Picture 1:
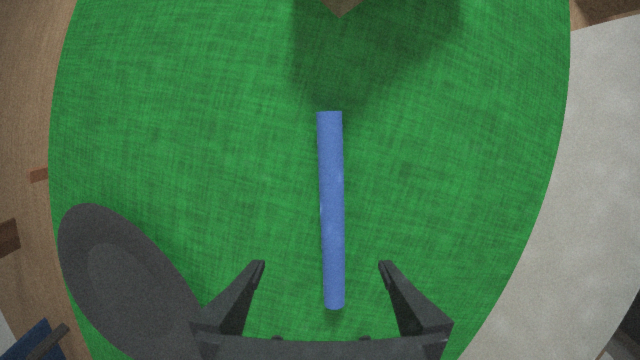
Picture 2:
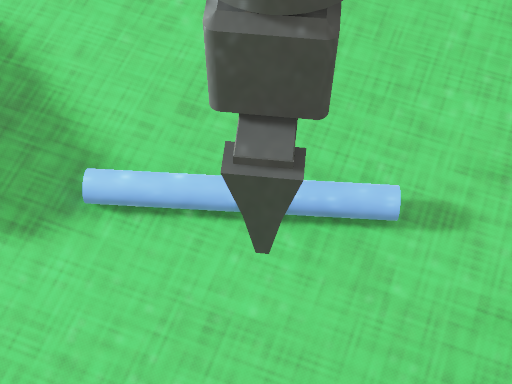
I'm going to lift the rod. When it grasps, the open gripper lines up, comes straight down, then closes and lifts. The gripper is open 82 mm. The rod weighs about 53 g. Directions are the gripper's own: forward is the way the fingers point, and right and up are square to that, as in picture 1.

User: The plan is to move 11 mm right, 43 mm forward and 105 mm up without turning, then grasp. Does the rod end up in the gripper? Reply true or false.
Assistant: true
